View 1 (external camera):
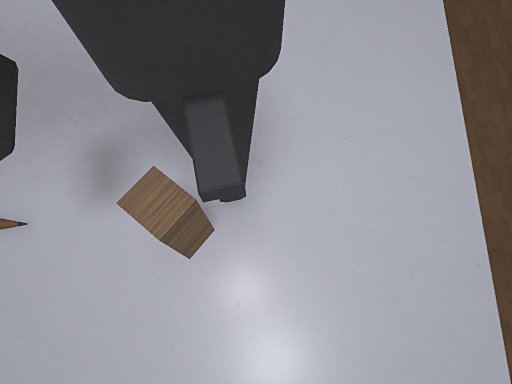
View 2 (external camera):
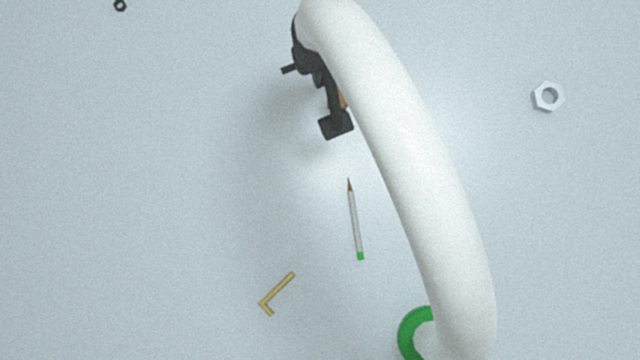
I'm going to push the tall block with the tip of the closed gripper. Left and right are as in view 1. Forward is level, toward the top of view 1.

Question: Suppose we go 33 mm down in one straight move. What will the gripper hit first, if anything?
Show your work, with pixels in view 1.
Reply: Path of the gripper's tip: [231, 188] to [235, 204]
Height above the table: 21 mm to -12 mm
After 22 mm, a finger hits the table at [223, 200].
Answer: The table
